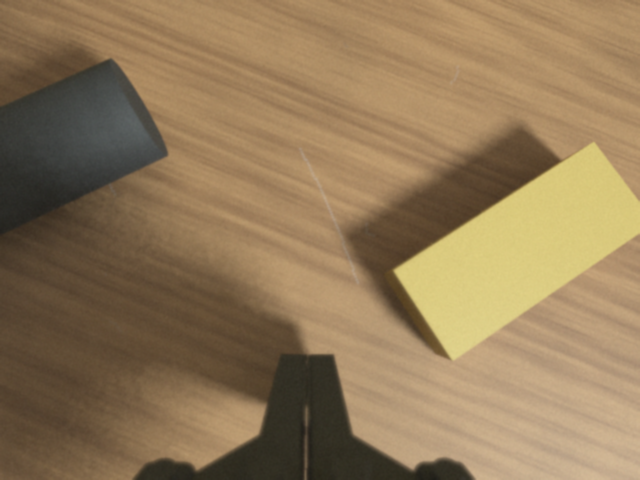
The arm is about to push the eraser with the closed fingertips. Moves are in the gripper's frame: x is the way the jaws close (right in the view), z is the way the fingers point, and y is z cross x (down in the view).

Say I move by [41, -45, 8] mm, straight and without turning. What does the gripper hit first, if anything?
The eraser

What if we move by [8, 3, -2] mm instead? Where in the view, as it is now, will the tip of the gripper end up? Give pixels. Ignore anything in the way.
[338, 401]

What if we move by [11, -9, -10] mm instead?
[358, 378]
